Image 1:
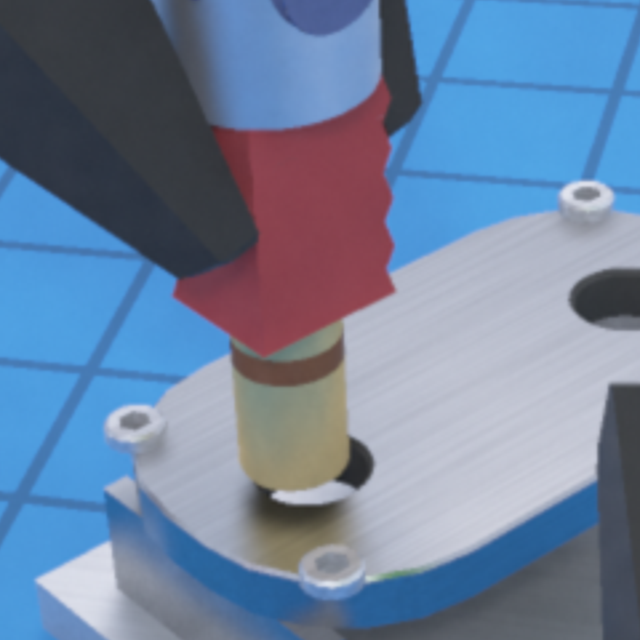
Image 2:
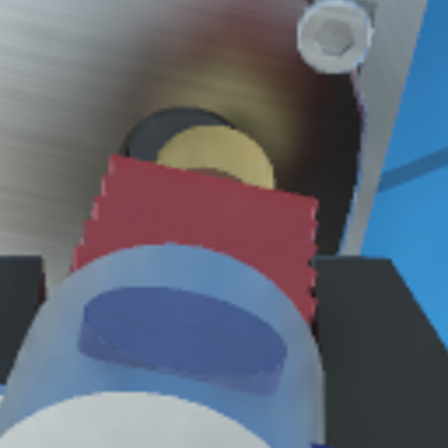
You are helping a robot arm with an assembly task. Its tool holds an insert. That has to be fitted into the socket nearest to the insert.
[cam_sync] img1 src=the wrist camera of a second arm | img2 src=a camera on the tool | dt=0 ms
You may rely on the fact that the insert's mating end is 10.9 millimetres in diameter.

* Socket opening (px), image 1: [312, 466]
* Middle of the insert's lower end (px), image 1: [294, 459]
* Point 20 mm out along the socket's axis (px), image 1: [300, 297]
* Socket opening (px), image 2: [185, 174]
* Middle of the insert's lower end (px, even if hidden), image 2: [211, 184]
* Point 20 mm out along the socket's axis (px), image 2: [167, 254]
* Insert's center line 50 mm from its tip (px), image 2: [159, 441]
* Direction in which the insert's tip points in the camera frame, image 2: [0.09, -0.41, 0.91]
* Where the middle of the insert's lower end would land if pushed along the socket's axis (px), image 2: [213, 176]
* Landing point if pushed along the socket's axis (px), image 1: [295, 478]
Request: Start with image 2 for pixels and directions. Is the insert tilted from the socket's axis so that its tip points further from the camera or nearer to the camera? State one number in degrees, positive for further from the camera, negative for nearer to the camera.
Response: 0
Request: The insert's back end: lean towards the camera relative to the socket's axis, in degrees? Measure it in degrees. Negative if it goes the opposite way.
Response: 0
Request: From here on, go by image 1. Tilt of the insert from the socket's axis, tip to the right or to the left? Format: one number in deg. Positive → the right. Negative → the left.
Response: -1
